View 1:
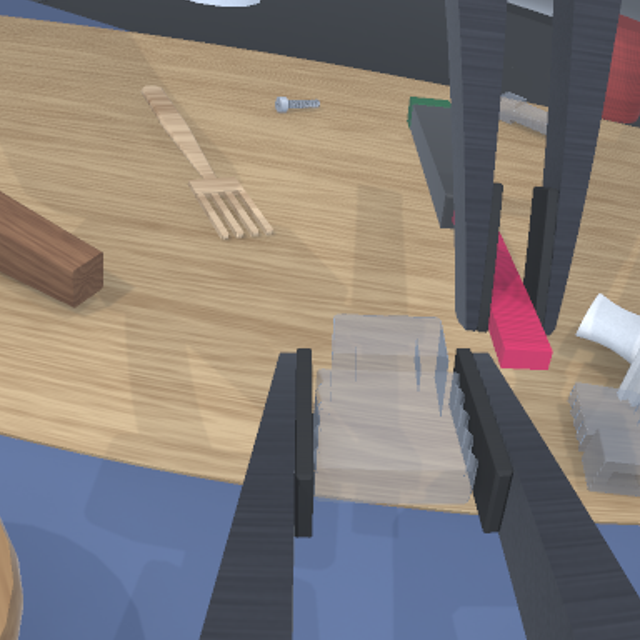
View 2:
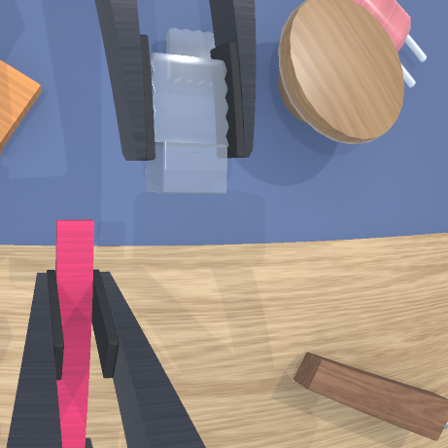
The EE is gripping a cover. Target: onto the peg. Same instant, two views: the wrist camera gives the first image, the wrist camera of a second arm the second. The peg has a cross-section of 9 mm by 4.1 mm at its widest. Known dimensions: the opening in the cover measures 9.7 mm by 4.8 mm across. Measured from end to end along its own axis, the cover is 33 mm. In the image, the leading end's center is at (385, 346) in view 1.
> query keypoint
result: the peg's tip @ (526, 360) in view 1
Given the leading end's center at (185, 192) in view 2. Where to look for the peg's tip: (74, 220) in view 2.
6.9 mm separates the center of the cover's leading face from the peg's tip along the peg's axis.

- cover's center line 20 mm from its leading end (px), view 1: (390, 424)
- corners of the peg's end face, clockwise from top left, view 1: (505, 349), (553, 351), (547, 370), (500, 368)
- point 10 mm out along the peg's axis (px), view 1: (539, 393)
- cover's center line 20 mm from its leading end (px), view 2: (186, 109)
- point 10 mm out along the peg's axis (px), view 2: (75, 179)
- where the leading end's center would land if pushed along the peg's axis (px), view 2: (185, 221)
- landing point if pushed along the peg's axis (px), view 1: (383, 324)
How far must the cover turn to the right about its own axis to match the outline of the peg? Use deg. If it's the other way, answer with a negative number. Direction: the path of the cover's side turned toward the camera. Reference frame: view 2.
-3
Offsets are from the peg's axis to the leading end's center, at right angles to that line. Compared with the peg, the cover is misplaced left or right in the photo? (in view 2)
Right
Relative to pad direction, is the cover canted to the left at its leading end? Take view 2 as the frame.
yes
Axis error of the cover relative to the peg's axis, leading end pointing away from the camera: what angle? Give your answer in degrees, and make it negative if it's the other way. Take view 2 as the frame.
0
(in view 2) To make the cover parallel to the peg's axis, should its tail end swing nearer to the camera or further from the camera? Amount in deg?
0 degrees
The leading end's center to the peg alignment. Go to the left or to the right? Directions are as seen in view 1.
right
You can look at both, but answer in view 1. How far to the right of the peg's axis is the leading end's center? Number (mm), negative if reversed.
-23
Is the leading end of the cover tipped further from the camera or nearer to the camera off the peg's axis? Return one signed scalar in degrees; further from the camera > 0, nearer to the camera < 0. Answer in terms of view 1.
1
